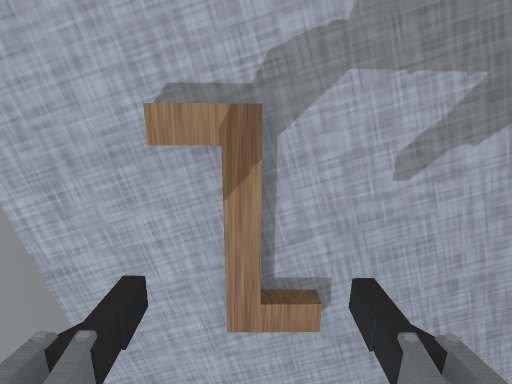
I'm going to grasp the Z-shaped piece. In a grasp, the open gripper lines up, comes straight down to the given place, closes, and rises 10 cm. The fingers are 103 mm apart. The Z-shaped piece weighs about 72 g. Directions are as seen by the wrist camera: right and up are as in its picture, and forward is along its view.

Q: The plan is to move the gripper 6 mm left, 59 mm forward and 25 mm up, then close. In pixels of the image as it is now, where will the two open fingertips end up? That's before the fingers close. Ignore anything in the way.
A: [170, 227] and [315, 229]

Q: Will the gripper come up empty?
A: No.

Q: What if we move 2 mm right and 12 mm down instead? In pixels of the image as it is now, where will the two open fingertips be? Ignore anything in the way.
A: [151, 314] and [354, 316]
